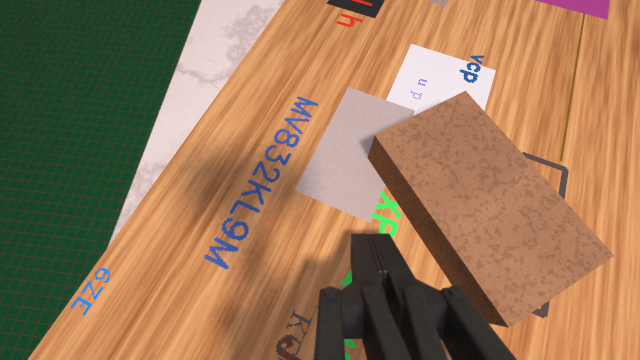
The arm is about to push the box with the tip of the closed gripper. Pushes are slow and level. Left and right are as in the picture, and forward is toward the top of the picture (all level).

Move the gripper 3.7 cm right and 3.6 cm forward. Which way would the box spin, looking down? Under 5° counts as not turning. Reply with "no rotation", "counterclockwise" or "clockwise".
clockwise

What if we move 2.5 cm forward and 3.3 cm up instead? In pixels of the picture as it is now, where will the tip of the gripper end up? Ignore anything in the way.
(377, 179)
